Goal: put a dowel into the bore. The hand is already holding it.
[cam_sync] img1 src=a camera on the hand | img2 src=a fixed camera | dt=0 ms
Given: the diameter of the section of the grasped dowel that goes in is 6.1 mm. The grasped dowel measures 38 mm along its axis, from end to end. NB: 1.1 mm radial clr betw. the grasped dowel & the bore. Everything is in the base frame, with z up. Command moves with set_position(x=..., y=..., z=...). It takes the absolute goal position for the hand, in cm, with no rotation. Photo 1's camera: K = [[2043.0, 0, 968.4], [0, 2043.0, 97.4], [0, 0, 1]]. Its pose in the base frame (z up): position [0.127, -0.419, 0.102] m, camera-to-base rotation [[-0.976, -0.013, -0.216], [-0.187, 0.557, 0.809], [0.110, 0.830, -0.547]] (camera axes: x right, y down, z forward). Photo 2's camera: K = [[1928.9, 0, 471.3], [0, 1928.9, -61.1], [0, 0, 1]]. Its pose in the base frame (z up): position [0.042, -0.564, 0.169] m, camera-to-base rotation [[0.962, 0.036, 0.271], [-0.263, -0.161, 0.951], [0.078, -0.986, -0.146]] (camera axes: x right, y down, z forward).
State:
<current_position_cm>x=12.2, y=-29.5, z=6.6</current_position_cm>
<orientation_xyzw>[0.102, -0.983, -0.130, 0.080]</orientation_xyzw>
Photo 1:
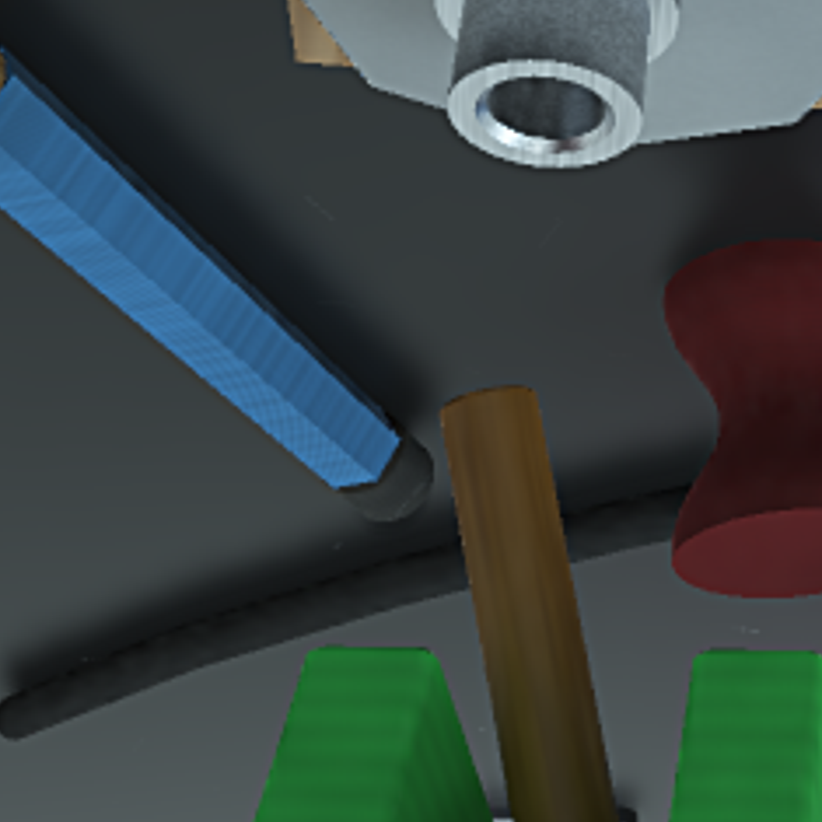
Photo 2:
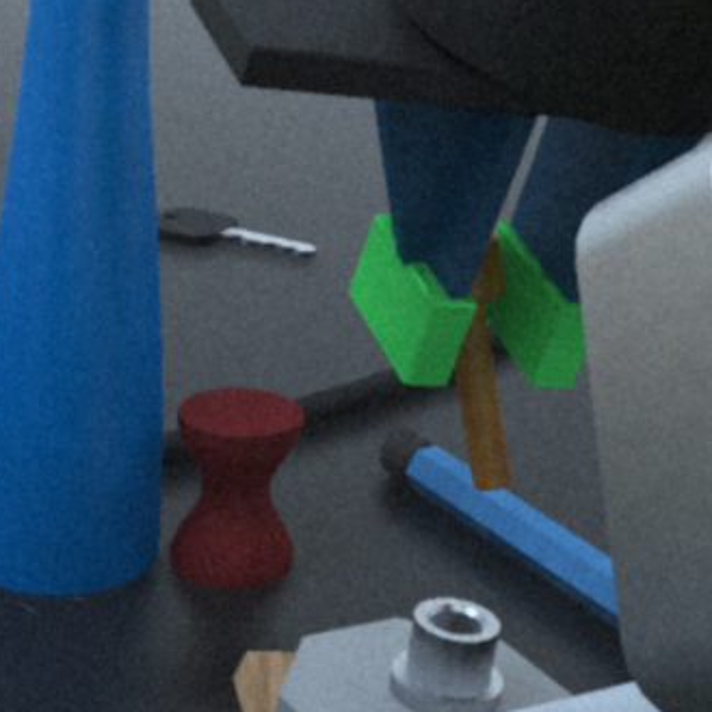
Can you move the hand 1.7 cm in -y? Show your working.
Now at x=12.2, y=-29.5, z=6.6
Move by x=0.0, y=-1.7, z=0.0
x: 12.2 + 0.0 = 12.2
y: -29.5 - 1.7 = -31.2
z: 6.6 + 0.0 = 6.6
Answer: set_position(x=12.2, y=-31.2, z=6.6)
